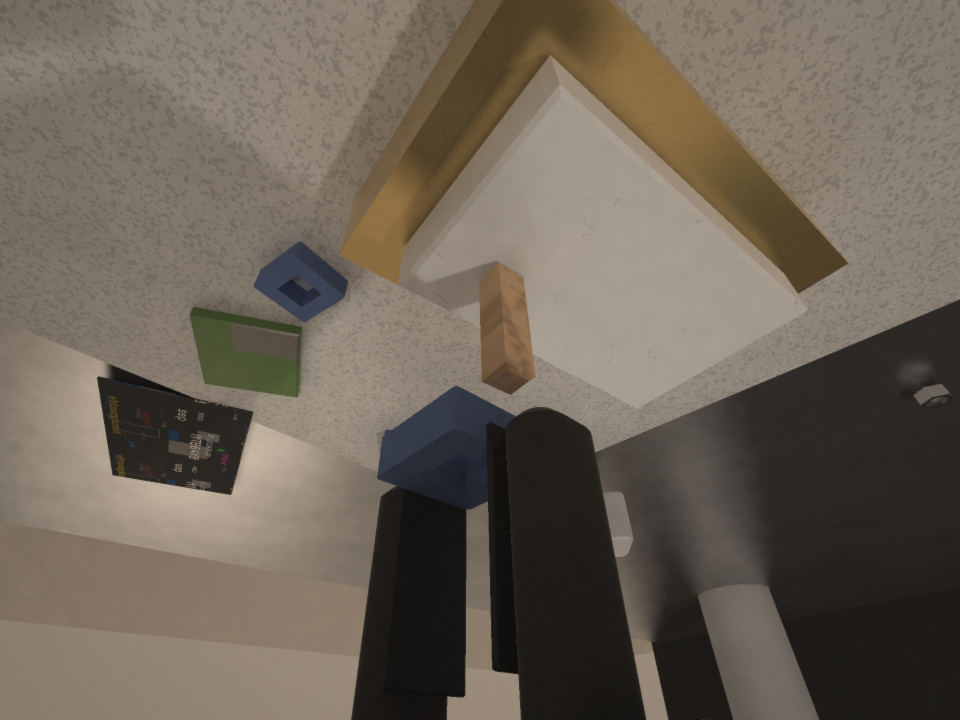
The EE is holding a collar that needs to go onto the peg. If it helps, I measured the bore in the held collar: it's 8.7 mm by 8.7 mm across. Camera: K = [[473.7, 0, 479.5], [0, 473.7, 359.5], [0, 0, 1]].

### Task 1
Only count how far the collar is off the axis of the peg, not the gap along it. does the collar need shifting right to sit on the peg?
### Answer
yes
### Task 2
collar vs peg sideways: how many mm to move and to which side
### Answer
7.5 mm, right
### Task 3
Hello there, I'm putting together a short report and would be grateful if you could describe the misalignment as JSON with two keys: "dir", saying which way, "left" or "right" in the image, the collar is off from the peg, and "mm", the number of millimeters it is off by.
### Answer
{"dir": "left", "mm": 7.5}
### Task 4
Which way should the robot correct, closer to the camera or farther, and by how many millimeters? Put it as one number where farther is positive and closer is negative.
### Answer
-2.4 mm
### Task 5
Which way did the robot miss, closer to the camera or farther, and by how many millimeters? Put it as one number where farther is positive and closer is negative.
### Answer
+2.4 mm
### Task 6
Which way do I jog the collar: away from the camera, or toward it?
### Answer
toward
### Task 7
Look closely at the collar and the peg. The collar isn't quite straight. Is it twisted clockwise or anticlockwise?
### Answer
clockwise
